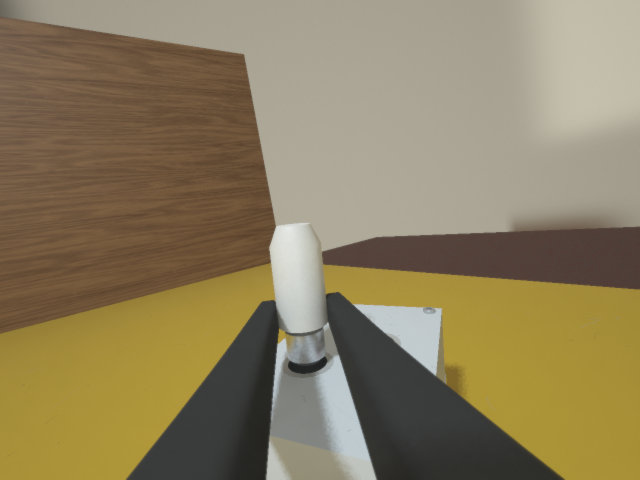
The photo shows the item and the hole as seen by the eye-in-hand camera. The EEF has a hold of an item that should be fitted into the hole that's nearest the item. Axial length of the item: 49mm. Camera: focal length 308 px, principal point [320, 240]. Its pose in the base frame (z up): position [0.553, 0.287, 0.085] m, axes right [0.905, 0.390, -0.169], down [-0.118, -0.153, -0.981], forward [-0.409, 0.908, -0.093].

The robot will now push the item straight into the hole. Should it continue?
Yes. It's lined up and straight, so push it straight in.
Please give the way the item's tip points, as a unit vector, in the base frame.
[-0.08, 0.00, -1.00]
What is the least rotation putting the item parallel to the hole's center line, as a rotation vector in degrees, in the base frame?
[0, 0, 0]
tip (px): [307, 358]
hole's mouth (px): [307, 362]
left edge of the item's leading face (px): [294, 360]
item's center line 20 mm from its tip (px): [301, 306]
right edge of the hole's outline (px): [327, 360]
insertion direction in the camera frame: [0.10, 0.99, 0.13]
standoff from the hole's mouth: 1 mm
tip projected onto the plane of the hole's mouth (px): [307, 362]
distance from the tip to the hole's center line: 0 mm
